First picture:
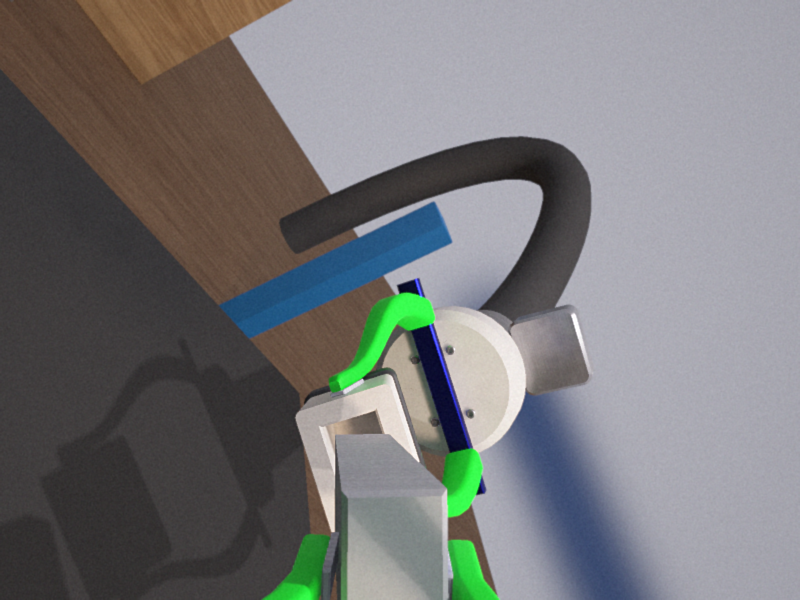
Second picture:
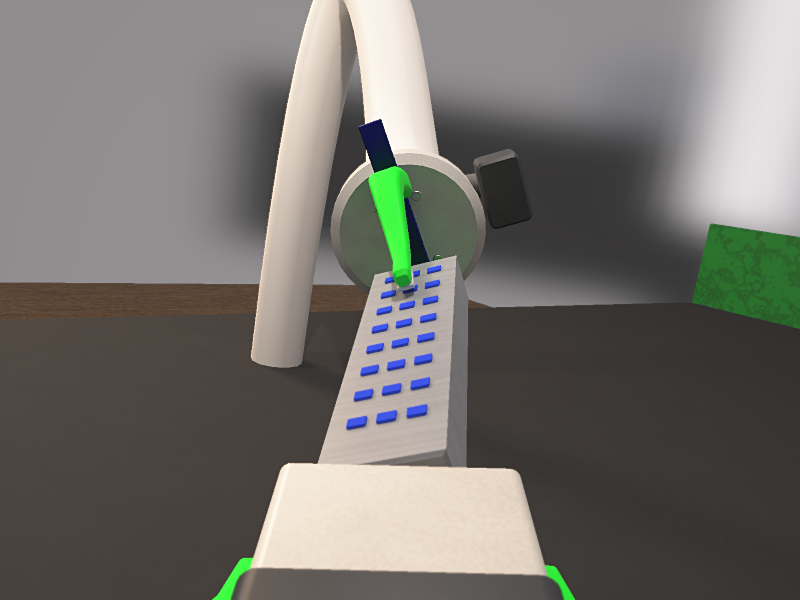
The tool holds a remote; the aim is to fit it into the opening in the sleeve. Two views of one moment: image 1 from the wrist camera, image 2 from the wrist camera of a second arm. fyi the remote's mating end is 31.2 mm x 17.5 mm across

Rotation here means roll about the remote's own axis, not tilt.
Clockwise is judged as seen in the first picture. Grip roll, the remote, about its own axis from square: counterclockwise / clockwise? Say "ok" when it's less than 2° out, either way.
Counterclockwise
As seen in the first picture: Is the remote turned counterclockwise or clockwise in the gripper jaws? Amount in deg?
Counterclockwise, 2.7°
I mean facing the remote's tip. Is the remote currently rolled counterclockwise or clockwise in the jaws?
Clockwise
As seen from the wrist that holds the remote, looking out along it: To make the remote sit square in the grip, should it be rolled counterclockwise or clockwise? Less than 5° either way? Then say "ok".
ok
